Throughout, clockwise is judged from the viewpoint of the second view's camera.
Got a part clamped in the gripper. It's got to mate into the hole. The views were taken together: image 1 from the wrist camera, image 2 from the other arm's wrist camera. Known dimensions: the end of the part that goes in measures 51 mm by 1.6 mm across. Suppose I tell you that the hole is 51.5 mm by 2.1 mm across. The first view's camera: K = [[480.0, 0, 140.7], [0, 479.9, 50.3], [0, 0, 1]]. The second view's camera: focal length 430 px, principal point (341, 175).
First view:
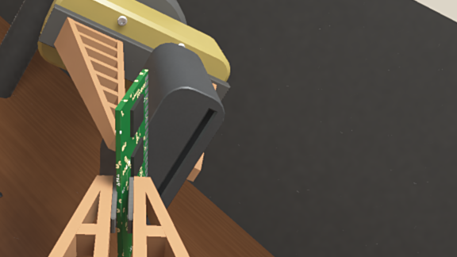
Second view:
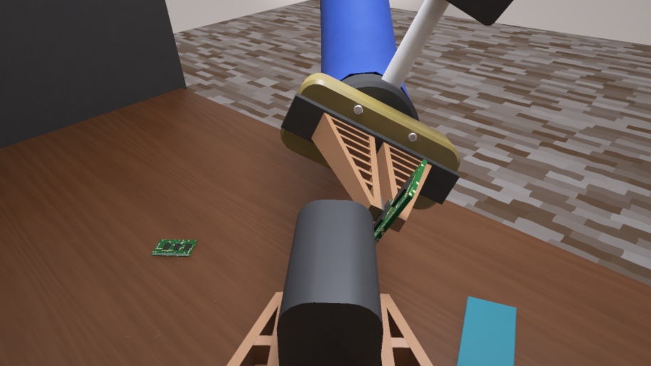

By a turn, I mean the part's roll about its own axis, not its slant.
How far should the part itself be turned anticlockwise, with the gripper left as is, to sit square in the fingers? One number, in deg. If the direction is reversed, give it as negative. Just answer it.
3
